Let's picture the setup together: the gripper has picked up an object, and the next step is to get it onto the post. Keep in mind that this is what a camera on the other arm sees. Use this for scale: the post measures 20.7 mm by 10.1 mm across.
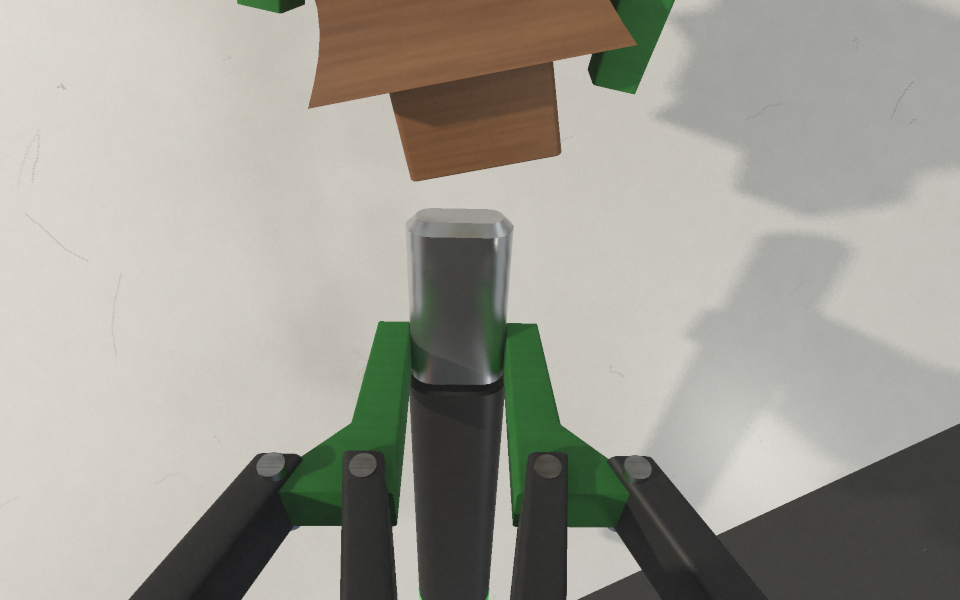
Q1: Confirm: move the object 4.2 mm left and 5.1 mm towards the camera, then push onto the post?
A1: No. Swing the object's rear end 12 degrees right, pivoting on its leading end. Then make that move, and push it straight on.
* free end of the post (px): (459, 215)
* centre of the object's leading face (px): (483, 153)
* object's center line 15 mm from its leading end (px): (469, 69)
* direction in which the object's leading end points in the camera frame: [0.17, 0.81, 0.56]
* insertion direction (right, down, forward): [-0.03, 0.82, 0.57]
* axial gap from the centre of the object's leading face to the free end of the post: 10.3 mm
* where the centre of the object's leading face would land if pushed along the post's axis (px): (481, 204)
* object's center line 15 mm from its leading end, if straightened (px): (487, 68)
